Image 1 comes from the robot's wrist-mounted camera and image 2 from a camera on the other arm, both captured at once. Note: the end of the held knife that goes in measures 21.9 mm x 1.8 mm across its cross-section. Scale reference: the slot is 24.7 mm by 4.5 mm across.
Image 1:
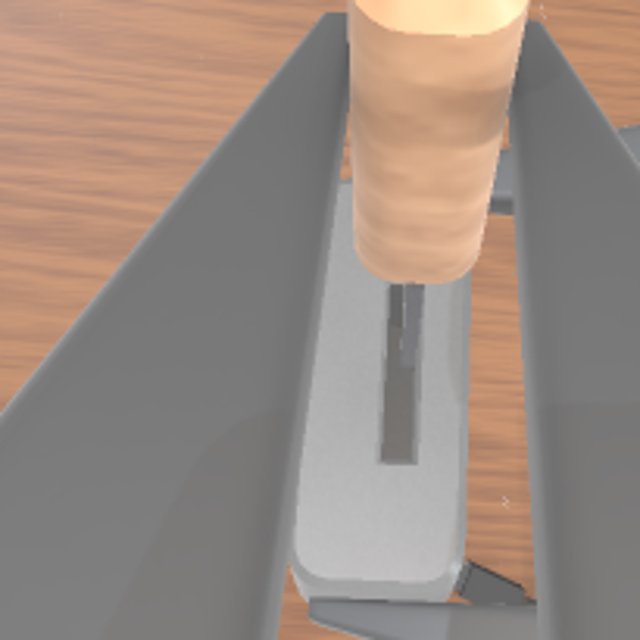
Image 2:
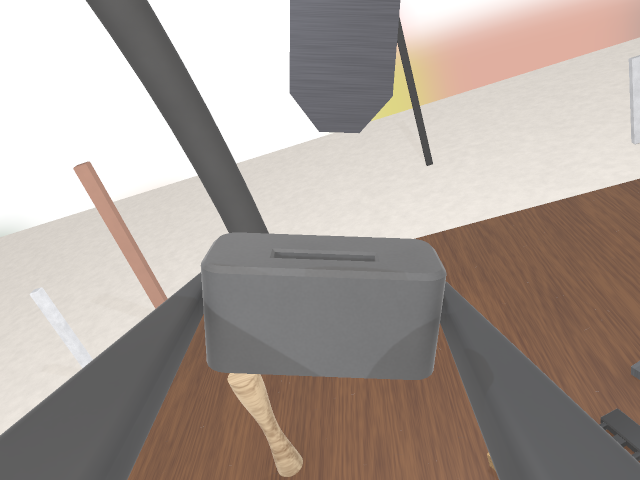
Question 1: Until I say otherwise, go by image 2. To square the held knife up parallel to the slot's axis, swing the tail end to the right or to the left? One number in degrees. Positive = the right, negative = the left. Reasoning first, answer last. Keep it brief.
Tip at [339, 132]
20 mm back along its center line: [343, 33]
If it were straight, that would be at [343, 33]
The difference has a component of 0.0 px to the right
At about 4.88 px/mm, that's 0.0 / 4.88 = 0.0 mm
Its tail end leans asin(0.0 / 20) = 0° that way
Final answer: 0
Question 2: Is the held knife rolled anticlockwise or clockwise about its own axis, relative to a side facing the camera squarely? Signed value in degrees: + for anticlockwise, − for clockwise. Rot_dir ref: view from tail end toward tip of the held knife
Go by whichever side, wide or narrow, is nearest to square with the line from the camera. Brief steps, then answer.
Across its tip, its midline runs from [319, 131] to [359, 132]
Square to the camera, that would run from [319, 131] to [359, 133]
So it's rolled about 1° anticlockwise
Final answer: 1
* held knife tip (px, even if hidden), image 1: [410, 294]
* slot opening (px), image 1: [401, 369]
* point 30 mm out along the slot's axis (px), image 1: [405, 310]
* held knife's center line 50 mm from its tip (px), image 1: [422, 149]
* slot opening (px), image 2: [324, 254]
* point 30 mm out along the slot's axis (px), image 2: [329, 129]
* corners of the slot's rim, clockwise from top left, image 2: [274, 249], [374, 253], [376, 260], [272, 256]
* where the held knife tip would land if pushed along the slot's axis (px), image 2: [333, 256]
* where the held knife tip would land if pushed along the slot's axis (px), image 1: [405, 353]
